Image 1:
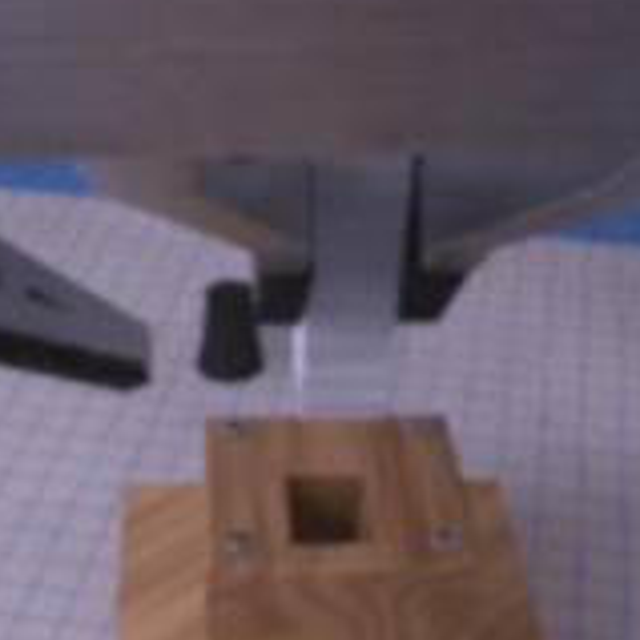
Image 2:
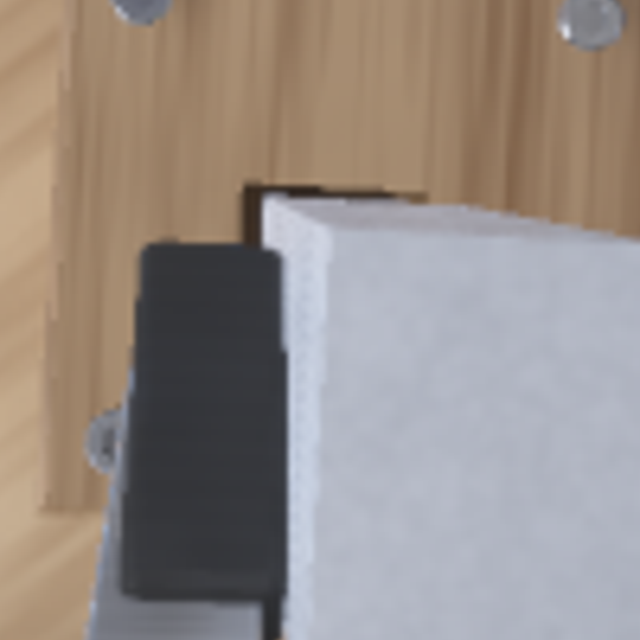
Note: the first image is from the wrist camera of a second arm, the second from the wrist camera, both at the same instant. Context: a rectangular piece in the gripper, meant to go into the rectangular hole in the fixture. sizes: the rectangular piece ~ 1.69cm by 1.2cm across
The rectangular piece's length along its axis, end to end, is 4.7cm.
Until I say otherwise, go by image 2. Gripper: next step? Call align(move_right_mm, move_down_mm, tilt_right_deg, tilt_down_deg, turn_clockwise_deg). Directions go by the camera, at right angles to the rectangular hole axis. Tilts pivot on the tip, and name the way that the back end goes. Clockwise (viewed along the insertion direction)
align(0.0, 0.2, 0, 0, 0)
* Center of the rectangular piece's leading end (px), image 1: x=337, y=385
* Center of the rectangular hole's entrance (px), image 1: x=328, y=508
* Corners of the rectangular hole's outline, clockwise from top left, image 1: x=284, y=475, x=363, y=474, x=375, y=544, x=290, y=544
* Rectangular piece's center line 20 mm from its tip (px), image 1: x=347, y=259
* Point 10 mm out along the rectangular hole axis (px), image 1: x=332, y=456
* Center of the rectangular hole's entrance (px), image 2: x=328, y=316
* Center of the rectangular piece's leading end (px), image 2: x=358, y=345
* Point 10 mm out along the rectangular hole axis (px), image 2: x=340, y=329
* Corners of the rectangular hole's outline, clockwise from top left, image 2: x=242, y=182, x=428, y=192, x=414, y=450, x=228, y=441
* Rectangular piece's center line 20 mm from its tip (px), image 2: x=397, y=386
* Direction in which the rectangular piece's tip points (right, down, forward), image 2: [-0.05, 0.02, 1.00]
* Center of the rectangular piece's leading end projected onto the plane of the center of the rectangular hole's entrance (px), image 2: x=328, y=313
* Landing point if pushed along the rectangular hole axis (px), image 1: x=328, y=507
